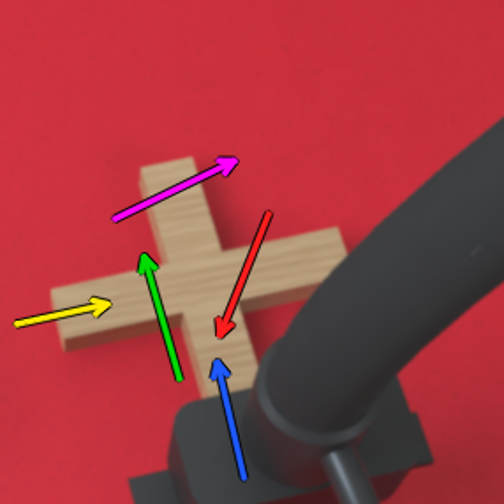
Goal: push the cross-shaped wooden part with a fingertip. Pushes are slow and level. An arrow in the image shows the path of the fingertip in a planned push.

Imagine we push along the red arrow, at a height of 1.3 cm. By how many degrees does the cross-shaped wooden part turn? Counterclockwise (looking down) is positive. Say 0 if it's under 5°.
-33
